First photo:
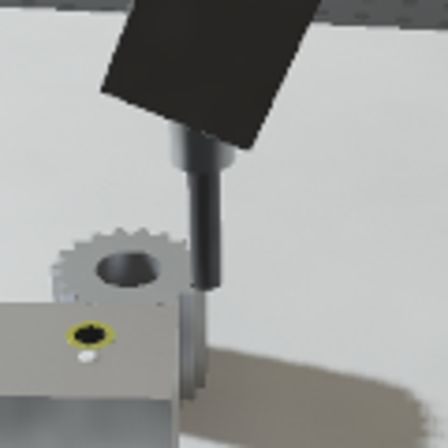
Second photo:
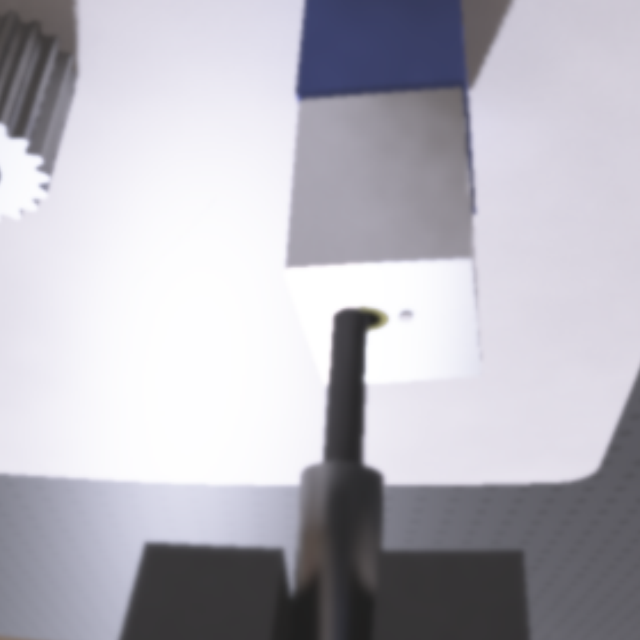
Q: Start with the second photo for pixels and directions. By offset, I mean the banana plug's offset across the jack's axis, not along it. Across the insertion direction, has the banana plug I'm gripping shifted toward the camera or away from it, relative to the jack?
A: It has shifted toward the camera.
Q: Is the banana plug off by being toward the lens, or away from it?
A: Toward the lens, 15.2 mm.
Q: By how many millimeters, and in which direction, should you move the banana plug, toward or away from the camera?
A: 15.2 mm away from the camera
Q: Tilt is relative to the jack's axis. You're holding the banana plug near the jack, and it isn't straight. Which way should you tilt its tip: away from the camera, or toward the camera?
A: away
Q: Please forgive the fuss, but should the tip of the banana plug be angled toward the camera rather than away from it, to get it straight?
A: No
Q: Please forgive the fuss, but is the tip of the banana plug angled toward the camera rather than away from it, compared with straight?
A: Yes
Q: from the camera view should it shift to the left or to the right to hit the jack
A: to the right
